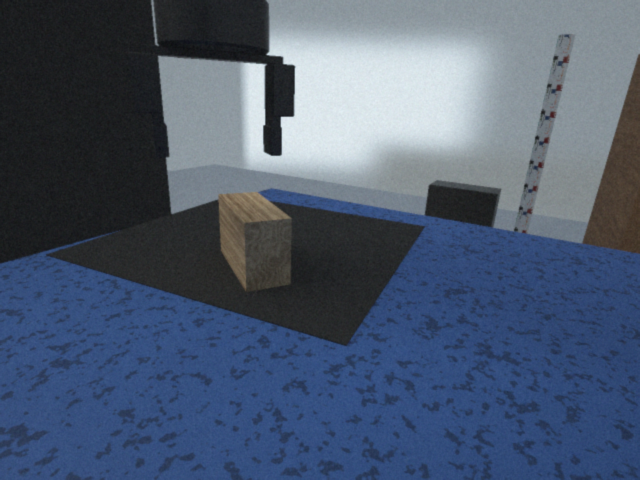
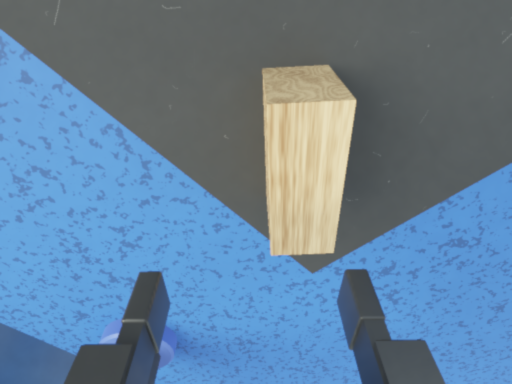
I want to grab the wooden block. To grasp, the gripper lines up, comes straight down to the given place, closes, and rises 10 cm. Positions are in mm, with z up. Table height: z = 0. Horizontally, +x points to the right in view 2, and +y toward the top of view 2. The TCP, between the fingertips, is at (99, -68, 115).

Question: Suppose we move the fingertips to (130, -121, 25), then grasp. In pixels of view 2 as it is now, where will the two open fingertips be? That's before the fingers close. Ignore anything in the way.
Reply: (241, 235) and (341, 234)

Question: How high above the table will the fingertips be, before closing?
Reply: 25 mm

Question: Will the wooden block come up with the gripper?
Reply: No.

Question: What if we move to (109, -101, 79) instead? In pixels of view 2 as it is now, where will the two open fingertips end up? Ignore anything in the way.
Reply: (205, 272) and (334, 270)

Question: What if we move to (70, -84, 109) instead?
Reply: (118, 299) and (275, 297)
